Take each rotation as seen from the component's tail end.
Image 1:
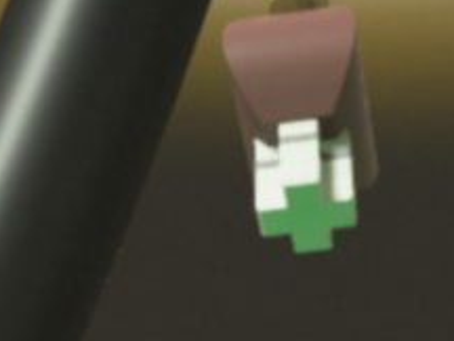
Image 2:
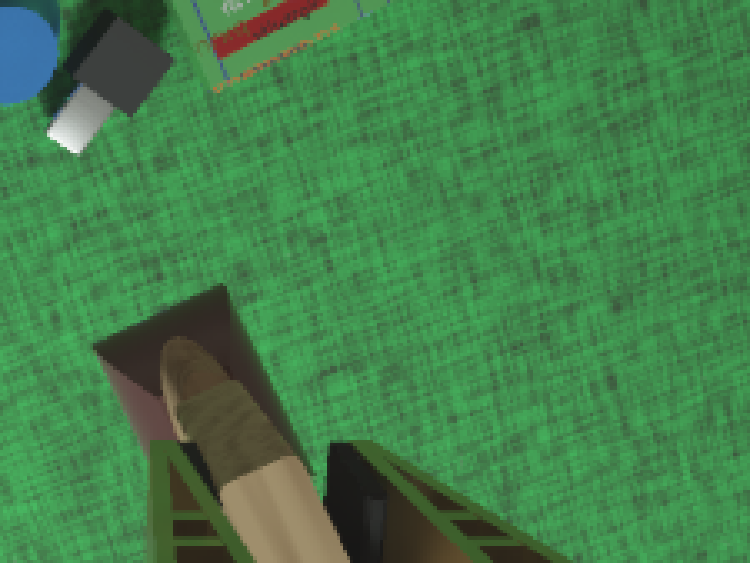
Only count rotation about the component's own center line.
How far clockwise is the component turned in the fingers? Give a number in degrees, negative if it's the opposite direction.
-27
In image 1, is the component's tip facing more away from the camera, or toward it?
toward
